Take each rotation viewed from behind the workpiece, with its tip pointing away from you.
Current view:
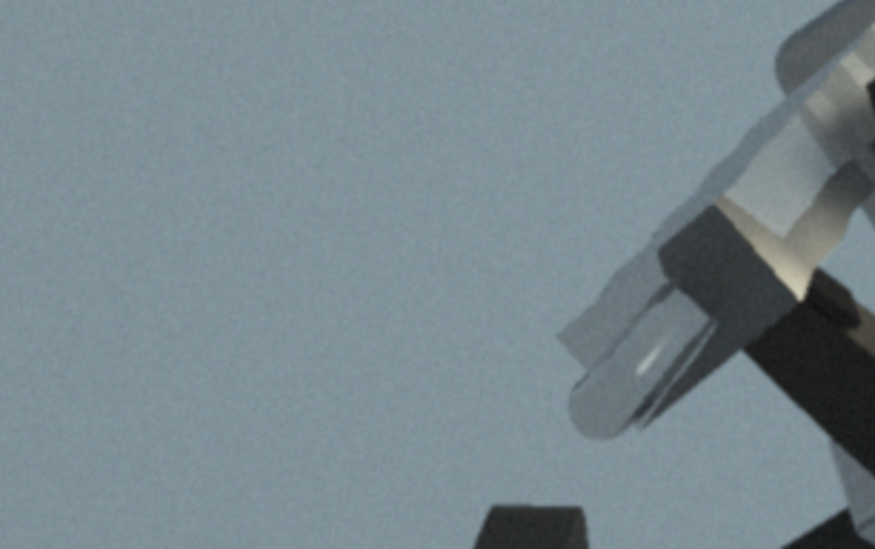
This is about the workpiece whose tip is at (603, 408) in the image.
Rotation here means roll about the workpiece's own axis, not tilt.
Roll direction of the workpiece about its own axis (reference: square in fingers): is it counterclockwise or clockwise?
Clockwise
